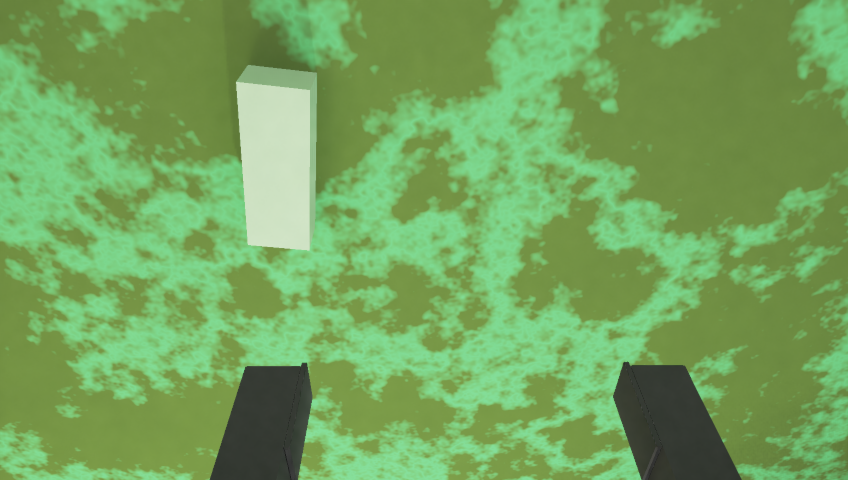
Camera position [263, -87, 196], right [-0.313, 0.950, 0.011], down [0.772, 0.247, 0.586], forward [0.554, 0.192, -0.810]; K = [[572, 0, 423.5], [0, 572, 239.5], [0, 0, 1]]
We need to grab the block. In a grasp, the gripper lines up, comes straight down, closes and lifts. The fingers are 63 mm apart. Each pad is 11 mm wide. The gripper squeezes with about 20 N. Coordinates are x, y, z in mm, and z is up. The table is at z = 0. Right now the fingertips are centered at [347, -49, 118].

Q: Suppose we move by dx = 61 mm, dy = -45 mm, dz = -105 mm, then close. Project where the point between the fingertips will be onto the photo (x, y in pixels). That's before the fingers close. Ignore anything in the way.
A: [287, 247]

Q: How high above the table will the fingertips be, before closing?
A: 13 mm

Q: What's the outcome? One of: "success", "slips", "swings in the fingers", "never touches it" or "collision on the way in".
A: success

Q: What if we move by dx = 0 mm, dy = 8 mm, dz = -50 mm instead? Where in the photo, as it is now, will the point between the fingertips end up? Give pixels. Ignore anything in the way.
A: [478, 244]

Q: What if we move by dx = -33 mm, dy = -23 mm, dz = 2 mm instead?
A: [405, 232]
